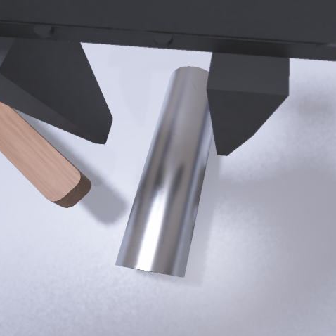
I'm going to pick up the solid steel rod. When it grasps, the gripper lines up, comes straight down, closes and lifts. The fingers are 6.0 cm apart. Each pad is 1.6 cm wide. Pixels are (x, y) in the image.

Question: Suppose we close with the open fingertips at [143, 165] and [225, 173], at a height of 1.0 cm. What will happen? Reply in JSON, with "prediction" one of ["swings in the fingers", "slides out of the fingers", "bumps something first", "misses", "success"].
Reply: {"prediction": "success"}
